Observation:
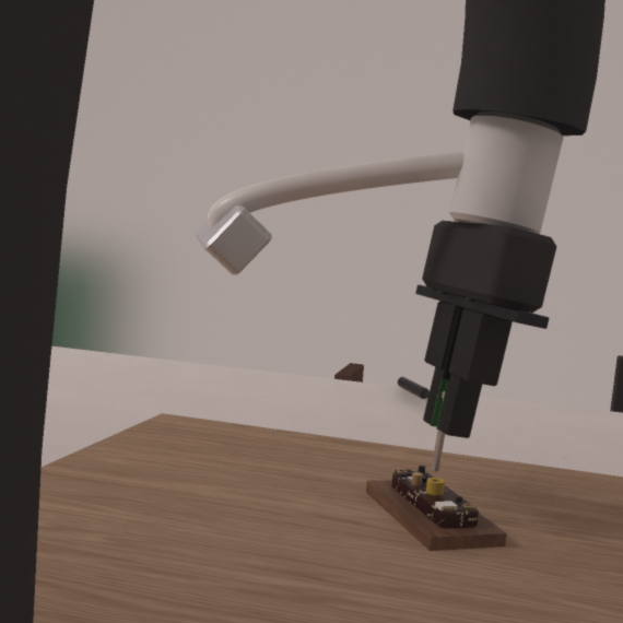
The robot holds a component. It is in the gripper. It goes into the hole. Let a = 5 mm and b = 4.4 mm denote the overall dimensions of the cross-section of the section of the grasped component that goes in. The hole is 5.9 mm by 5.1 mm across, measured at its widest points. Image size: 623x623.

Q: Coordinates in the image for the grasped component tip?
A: [434, 470]
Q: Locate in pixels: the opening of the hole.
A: [436, 480]
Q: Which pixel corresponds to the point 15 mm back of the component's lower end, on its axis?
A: [439, 445]
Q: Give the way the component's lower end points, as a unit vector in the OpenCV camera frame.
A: [-0.14, 0.95, 0.29]
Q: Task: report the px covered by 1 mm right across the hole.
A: 1.8
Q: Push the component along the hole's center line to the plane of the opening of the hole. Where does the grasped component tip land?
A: [433, 481]
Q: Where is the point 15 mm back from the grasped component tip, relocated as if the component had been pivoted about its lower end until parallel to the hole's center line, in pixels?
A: [437, 444]
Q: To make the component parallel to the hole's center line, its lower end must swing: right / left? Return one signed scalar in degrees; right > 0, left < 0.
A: 4
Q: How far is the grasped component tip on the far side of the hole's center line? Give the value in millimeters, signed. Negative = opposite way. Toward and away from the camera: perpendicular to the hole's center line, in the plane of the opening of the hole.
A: -2
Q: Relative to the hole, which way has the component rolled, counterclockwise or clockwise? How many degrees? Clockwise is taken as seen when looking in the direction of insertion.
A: Hard to tell from this view: probably between 16° clockwise and 41° counterclockwise. I'd look again from closer, or from another side.
